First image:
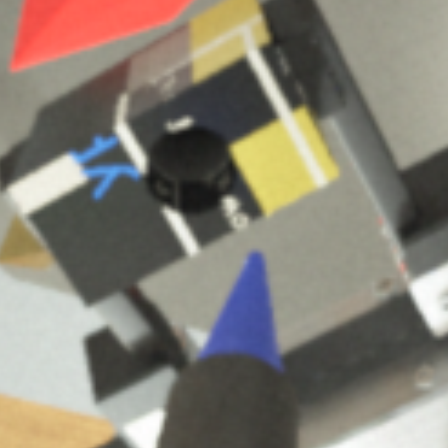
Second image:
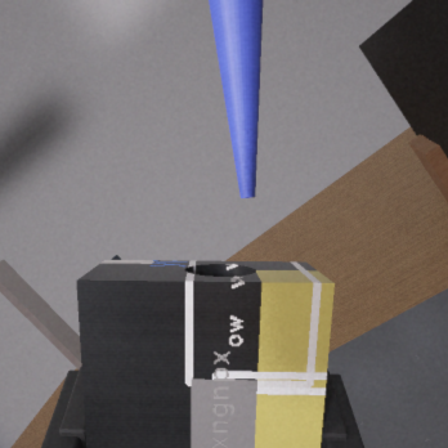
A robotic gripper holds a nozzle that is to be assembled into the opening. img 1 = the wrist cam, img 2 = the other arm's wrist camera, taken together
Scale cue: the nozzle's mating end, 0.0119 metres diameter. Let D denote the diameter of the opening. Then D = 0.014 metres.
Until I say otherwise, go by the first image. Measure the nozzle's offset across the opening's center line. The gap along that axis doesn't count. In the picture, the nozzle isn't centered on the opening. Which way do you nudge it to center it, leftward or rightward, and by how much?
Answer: Leftward, 8 mm

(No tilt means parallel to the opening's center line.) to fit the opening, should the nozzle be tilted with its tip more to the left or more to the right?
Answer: left

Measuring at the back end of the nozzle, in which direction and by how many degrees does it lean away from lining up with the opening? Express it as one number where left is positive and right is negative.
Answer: +6°

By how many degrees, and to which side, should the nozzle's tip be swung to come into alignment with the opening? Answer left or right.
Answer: 6 degrees, left

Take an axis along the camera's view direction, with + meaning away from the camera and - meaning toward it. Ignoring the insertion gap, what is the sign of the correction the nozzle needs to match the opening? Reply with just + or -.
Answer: -

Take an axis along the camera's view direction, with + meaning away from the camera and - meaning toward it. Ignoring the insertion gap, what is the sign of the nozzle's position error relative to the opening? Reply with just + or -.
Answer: +

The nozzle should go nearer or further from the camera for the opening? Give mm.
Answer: Nearer, 10 mm.
